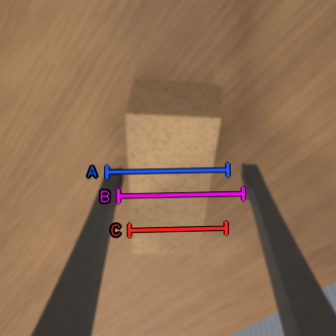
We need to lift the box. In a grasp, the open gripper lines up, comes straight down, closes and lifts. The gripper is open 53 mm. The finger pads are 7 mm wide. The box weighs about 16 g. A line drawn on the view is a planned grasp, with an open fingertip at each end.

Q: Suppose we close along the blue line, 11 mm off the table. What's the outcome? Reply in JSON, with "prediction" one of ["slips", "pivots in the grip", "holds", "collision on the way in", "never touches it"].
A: {"prediction": "holds"}
